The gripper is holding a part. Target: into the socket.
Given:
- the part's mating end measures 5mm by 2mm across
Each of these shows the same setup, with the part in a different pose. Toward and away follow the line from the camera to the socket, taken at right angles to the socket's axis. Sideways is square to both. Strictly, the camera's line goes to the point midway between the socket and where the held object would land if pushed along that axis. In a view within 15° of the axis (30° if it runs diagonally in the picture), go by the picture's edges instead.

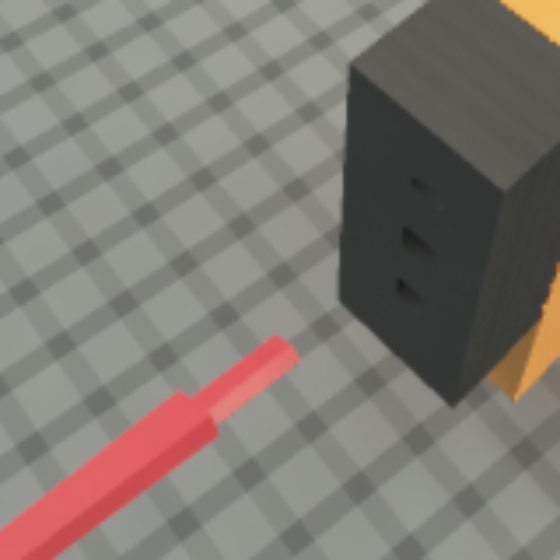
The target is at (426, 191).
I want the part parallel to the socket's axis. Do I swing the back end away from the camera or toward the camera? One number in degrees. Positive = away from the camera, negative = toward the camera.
3
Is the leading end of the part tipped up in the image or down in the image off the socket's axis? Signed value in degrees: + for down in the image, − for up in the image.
4

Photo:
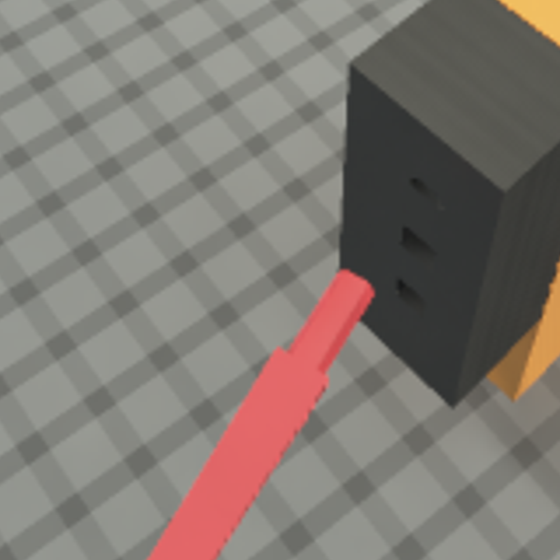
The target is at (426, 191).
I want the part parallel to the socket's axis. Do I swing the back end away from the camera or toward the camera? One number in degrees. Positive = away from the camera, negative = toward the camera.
5
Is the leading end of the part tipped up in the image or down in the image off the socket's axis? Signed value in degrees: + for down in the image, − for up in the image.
-15
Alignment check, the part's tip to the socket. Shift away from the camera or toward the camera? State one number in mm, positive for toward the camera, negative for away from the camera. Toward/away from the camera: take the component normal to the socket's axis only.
-1

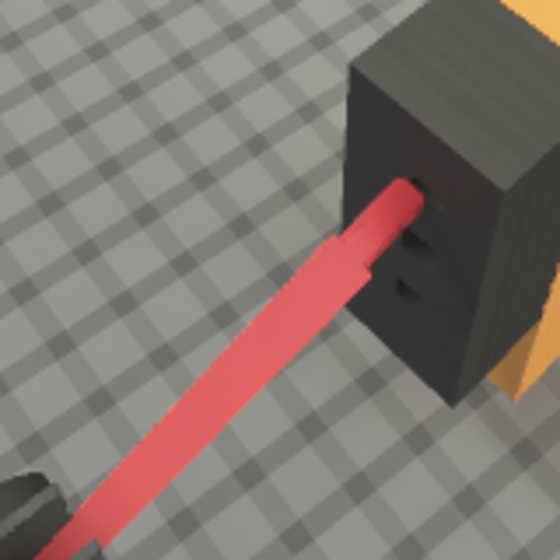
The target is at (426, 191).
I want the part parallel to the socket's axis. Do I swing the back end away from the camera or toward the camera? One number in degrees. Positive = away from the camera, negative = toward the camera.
2
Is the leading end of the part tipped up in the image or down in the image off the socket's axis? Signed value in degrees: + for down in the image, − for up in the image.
-5
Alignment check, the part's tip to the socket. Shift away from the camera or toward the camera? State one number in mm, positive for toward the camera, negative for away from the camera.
2

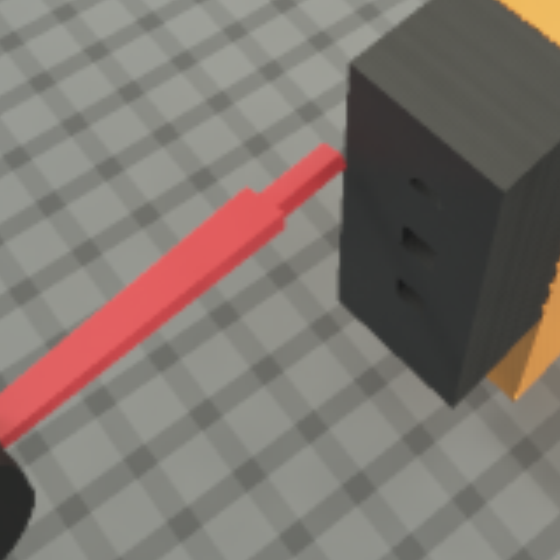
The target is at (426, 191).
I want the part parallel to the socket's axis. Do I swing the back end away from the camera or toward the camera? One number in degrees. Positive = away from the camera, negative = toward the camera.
7
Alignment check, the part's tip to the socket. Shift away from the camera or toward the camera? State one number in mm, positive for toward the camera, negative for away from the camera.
11

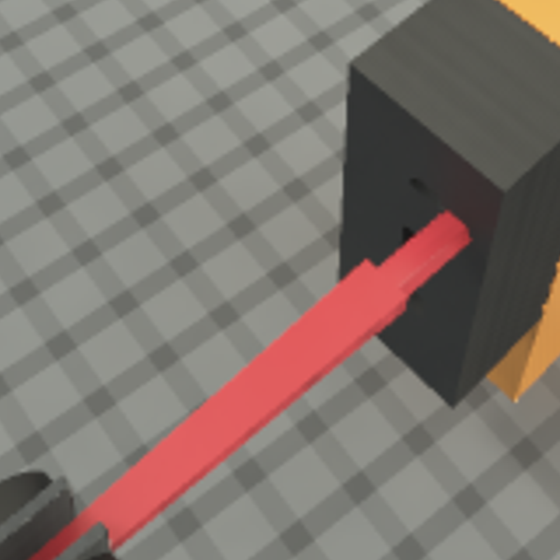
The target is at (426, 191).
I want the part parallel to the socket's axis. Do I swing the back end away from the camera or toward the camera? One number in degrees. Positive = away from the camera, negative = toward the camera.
4
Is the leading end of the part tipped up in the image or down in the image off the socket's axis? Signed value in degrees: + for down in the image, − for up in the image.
1
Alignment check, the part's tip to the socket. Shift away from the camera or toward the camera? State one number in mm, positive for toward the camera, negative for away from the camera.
-1

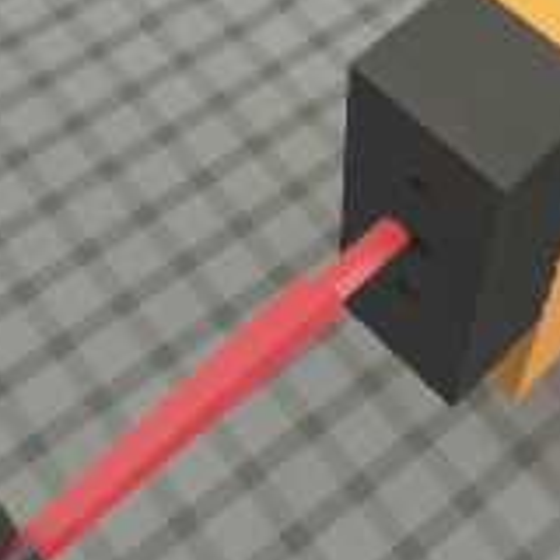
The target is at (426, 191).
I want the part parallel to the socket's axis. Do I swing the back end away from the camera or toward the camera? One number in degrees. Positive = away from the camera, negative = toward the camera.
0
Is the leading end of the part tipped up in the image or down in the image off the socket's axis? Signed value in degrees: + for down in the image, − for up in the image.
0
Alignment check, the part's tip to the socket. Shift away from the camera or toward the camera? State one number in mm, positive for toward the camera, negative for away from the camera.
4

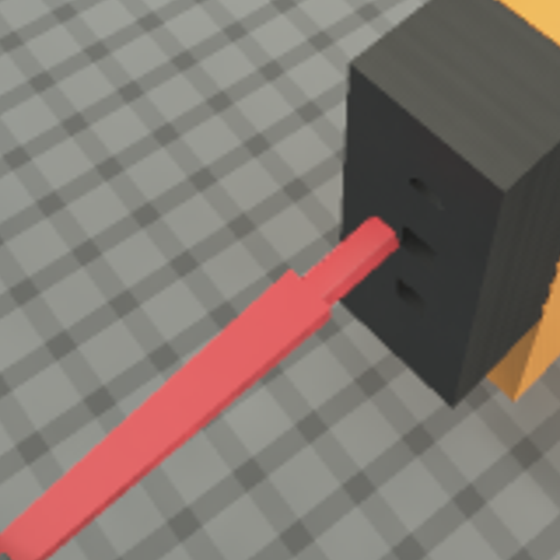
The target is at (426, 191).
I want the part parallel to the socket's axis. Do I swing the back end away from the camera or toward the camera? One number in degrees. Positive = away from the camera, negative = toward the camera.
0
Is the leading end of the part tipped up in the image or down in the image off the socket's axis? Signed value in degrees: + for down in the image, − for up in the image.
0
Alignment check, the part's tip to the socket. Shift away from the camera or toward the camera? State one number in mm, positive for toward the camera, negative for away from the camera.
0
